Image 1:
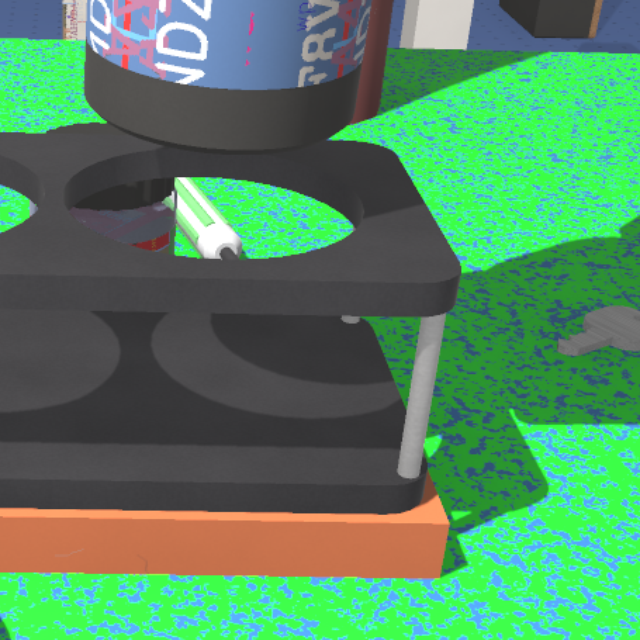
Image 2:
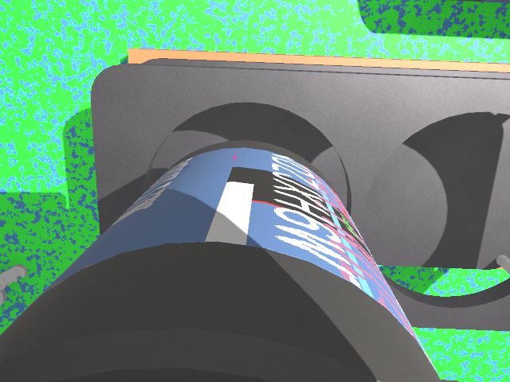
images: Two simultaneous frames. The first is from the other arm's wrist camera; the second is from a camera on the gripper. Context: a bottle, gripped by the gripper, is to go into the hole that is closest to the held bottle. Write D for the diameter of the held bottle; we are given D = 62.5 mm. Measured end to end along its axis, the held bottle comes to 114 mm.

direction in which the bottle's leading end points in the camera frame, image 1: [-0.05, 0.85, 0.53]
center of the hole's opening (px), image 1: (212, 198)
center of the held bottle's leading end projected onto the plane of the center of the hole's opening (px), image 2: (246, 217)
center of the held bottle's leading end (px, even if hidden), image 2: (243, 243)
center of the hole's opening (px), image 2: (246, 207)

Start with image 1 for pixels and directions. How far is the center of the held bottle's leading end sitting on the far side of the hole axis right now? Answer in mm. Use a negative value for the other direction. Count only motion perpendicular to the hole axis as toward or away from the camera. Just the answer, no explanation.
+4

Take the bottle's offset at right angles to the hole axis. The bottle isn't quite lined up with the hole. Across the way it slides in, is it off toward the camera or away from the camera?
away
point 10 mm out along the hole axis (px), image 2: (245, 218)
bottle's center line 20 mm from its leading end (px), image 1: (226, 20)
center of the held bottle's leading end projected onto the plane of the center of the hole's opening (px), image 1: (211, 192)
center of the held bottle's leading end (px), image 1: (218, 105)

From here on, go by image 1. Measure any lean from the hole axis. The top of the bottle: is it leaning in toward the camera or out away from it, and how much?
In toward the camera, 3 degrees

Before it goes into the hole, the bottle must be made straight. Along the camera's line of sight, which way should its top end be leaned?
Away from the camera

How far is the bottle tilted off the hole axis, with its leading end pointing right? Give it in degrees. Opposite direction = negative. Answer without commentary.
-1
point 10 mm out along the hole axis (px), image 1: (215, 158)
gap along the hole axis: 22 mm
